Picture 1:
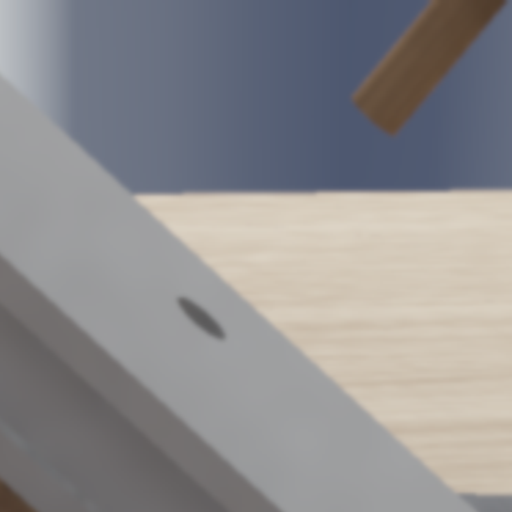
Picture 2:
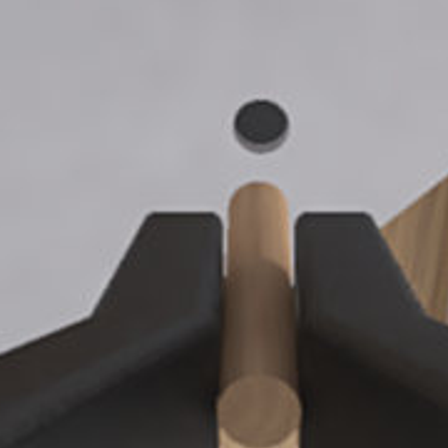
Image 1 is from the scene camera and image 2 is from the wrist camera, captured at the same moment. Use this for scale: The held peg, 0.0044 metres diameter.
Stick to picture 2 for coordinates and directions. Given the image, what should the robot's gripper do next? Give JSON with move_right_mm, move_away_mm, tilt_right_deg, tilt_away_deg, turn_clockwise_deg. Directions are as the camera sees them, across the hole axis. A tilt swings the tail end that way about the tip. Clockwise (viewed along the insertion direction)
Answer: {"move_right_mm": 0.2, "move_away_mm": 0.0, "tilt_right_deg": 0, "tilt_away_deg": 0, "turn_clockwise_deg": 0}

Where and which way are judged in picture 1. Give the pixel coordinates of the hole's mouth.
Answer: [201, 318]

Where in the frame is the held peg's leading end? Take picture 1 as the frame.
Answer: [373, 116]

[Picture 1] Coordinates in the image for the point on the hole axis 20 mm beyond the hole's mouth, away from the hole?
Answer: [360, 128]

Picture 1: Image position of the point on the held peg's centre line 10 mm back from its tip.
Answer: [456, 17]

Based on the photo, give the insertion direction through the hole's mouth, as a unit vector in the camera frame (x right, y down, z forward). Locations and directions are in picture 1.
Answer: [-0.65, 0.67, 0.35]

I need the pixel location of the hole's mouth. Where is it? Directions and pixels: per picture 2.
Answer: [261, 126]

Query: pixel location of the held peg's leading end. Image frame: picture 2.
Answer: [258, 209]

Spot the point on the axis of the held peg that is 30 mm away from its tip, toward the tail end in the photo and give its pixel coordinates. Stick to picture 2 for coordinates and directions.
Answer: [259, 397]

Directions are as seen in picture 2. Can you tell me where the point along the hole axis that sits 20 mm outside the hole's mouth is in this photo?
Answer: [261, 203]

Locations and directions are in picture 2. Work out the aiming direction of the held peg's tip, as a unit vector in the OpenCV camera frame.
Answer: [0.00, -0.37, 0.93]

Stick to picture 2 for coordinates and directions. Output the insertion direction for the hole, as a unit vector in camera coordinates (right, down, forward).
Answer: [0.00, -0.36, 0.93]

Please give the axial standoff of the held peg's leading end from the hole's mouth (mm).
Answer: 21 mm

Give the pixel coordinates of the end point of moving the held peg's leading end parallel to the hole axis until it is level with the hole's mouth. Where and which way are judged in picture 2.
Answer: [258, 126]

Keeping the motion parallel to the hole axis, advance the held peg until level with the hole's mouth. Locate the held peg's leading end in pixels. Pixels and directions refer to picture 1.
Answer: [202, 320]
